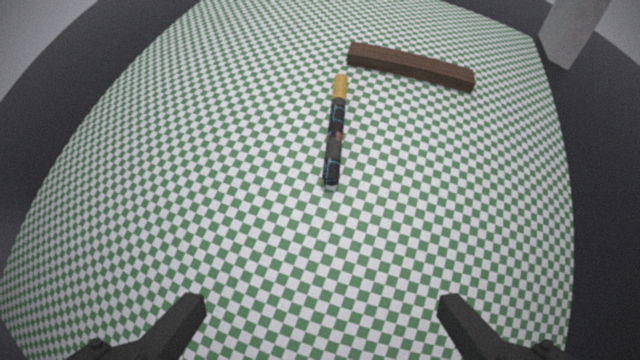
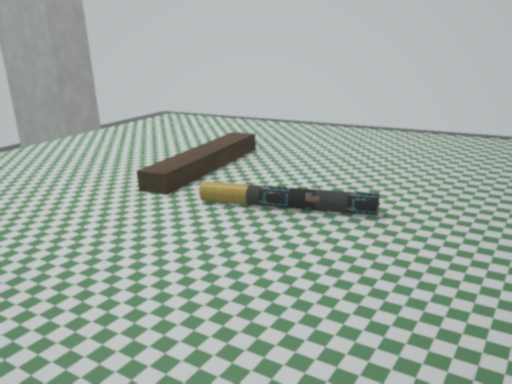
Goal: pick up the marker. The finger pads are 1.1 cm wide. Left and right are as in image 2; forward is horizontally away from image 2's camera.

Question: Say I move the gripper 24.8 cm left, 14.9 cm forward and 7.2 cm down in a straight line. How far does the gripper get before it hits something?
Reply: All the way
